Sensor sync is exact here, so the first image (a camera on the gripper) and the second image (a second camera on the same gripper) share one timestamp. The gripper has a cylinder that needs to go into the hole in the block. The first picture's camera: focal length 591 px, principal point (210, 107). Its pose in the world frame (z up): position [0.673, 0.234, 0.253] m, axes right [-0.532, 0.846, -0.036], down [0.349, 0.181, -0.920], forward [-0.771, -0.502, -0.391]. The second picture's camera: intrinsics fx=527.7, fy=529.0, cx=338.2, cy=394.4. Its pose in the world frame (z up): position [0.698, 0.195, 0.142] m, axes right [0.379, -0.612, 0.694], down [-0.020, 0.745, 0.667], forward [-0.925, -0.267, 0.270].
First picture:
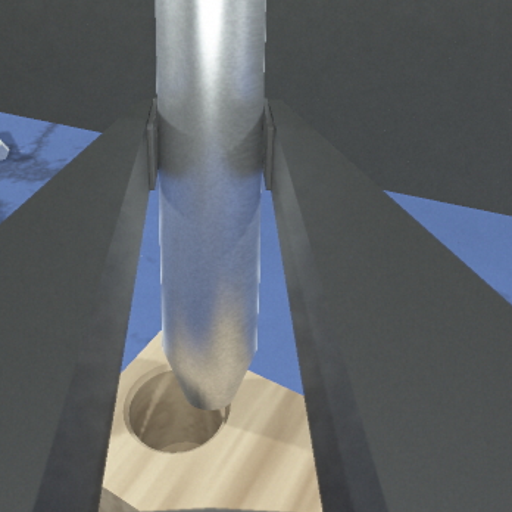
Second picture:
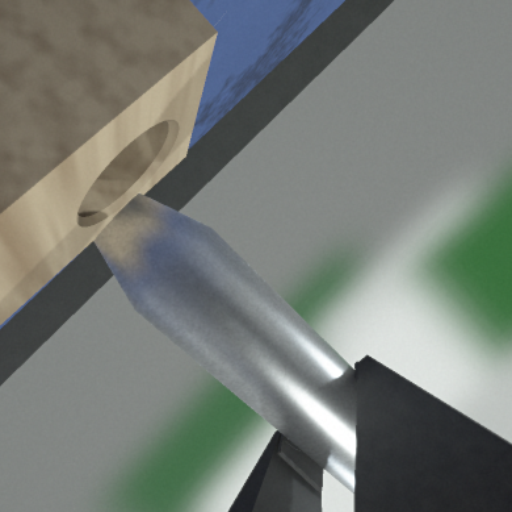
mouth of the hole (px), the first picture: (177, 404)
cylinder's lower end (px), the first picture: (209, 391)
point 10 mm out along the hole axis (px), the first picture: (174, 377)
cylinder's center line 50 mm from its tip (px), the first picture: (210, 227)
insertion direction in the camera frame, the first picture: [0.04, 0.92, 0.39]
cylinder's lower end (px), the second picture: (116, 217)
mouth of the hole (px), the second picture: (129, 175)
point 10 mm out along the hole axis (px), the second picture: (166, 211)
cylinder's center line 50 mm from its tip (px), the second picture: (276, 362)
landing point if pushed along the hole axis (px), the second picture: (106, 207)
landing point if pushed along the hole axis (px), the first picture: (210, 398)

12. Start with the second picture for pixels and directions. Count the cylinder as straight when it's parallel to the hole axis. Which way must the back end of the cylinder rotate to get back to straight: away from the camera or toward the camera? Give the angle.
Toward the camera, 10°

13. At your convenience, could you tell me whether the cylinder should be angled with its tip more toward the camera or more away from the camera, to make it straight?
Away

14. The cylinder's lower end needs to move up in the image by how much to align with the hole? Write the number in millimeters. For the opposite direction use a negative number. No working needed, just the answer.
9

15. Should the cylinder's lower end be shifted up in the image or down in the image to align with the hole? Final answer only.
up

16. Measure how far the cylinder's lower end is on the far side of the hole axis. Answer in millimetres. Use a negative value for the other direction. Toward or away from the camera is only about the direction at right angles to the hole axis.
4

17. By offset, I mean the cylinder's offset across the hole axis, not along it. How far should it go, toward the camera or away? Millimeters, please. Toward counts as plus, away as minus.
+4 mm
